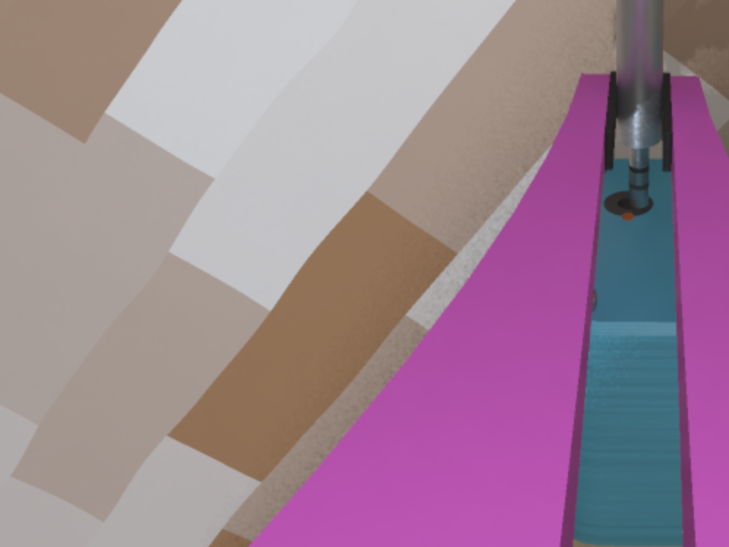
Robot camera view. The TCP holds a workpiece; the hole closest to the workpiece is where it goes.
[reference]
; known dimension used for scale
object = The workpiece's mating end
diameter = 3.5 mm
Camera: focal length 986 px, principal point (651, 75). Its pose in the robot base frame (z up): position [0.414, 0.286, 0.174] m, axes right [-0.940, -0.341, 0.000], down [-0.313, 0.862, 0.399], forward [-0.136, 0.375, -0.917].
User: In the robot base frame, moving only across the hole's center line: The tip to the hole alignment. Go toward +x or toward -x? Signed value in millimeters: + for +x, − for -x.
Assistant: 2
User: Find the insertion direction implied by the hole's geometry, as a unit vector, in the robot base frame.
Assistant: [-0.33, 0.94, 0.00]
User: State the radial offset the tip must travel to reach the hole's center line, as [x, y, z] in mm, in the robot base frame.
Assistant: [1.7, 0.6, -0.9]
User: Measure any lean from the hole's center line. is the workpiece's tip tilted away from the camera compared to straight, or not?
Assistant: yes
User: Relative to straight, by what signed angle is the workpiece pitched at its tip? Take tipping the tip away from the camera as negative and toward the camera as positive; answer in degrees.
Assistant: -3°
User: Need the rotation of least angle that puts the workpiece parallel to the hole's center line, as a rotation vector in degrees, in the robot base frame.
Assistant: [2, 1, 0]
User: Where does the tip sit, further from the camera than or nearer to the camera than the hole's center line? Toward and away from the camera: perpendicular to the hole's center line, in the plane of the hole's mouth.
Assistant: Nearer
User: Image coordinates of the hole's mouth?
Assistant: (628, 203)
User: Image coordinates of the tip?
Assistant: (638, 205)
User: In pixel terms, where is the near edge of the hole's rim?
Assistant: (628, 209)
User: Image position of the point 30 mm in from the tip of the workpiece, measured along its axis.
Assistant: (639, 52)
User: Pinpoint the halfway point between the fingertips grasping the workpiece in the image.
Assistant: (639, 89)
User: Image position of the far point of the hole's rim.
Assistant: (628, 197)
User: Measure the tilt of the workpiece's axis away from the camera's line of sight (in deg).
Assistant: 56°
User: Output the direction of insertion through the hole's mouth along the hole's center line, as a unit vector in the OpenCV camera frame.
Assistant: [-0.01, 0.92, 0.40]
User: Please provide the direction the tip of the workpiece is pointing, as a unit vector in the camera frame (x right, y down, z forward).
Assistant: [-0.01, 0.90, 0.44]
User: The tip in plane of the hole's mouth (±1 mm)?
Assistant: Yes
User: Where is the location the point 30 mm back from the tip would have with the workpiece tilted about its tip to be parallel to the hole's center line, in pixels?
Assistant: (639, 49)
